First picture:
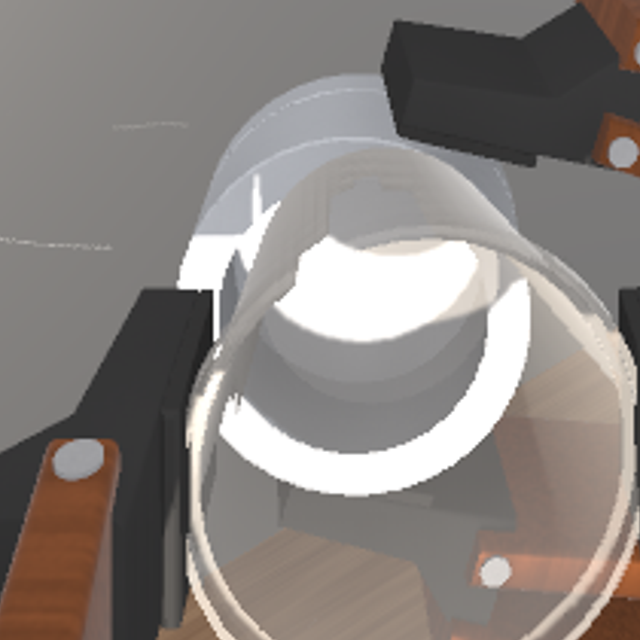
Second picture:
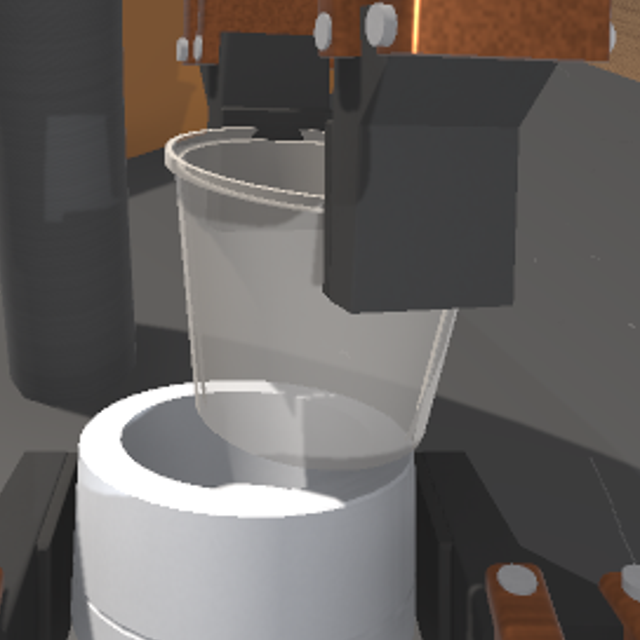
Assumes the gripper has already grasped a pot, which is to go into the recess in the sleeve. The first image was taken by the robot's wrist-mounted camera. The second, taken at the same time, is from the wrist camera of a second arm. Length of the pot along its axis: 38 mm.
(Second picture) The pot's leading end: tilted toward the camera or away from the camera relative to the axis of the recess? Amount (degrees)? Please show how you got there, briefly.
If it were straight, the pot would be seen about 71° from end-on
It's seen about 65° from end-on
Its tail end leans 71 - 65 = 6° toward the camera, so its leading end points away from the camera
Final answer: Away, 6°

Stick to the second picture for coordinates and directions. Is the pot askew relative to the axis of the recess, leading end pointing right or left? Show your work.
Leading end at [308, 406]
20 mm back along its center line: [319, 277]
If it were straight, that would be at [310, 272]
The difference has a component of 8.7 px right
At about 6.35 px/mm, that's 8.7 / 6.35 = 1.4 mm
Its tail end leans asin(1.4 / 20) = 4° that way, so its leading end points left
Final answer: Left

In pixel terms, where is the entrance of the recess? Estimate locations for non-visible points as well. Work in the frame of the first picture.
[352, 317]

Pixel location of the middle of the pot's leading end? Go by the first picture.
[380, 275]

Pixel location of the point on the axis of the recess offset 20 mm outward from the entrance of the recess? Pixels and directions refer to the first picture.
[345, 413]

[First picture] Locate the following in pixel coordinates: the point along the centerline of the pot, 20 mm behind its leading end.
[397, 364]

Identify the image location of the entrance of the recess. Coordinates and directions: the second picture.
[246, 434]

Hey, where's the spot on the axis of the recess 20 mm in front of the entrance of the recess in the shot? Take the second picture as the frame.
[249, 300]

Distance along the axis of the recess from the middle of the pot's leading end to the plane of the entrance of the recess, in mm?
4.9 mm

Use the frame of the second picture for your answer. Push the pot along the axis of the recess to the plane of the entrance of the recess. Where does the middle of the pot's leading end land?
[308, 439]

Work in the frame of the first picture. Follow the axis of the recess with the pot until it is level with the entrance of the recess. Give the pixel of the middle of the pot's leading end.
[380, 256]
